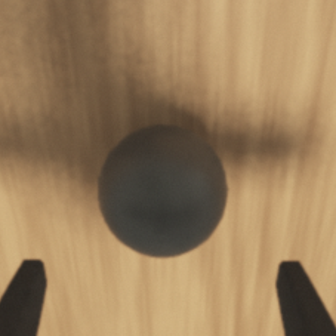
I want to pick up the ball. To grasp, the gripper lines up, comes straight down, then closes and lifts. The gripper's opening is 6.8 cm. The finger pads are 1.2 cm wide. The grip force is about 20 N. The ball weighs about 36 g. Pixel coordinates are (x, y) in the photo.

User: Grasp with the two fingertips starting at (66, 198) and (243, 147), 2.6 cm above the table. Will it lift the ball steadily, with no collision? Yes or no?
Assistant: Yes
